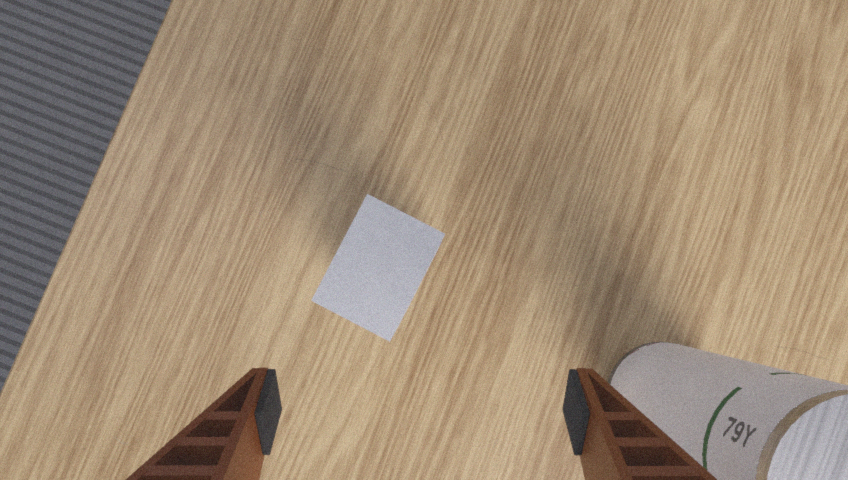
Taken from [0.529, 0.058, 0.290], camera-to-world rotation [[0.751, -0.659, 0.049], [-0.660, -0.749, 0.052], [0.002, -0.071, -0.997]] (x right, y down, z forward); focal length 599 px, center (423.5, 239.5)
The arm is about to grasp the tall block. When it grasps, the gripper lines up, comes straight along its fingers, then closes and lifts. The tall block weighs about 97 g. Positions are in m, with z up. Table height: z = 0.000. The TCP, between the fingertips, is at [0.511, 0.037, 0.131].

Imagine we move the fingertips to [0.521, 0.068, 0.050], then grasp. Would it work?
Yes

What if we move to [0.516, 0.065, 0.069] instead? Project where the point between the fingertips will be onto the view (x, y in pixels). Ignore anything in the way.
[382, 292]

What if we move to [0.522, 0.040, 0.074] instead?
[439, 332]

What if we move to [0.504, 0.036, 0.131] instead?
[404, 411]
